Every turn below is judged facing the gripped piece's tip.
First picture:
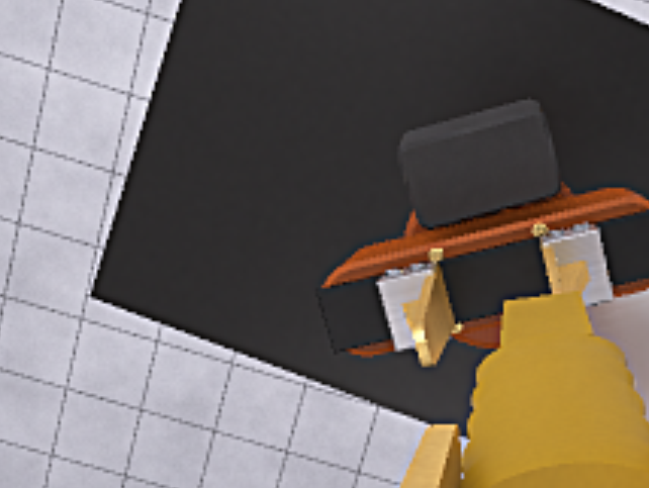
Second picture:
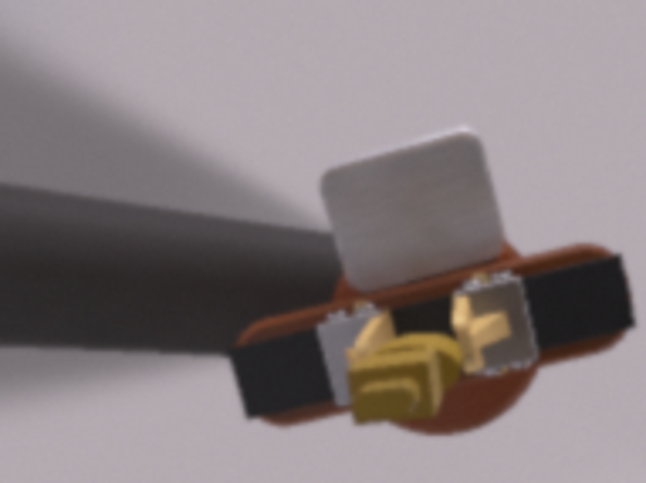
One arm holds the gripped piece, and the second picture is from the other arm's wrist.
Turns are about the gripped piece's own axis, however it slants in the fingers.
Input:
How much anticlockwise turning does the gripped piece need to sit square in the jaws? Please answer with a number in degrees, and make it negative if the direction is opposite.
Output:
6
